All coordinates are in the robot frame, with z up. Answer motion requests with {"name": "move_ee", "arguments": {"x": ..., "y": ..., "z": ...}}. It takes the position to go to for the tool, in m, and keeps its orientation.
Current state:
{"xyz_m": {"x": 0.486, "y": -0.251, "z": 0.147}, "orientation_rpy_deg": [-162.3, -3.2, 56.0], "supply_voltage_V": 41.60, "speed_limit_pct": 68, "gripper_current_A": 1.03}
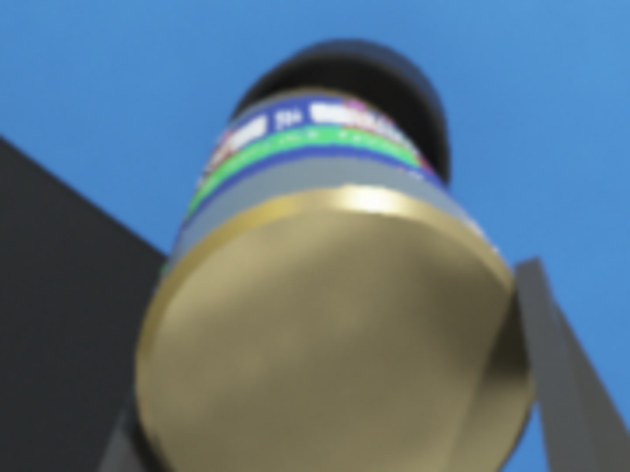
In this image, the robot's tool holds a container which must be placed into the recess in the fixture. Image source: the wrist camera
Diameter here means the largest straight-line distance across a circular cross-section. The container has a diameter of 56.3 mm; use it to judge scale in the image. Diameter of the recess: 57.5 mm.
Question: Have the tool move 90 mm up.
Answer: {"name": "move_ee", "arguments": {"x": 0.486, "y": -0.251, "z": 0.237}}
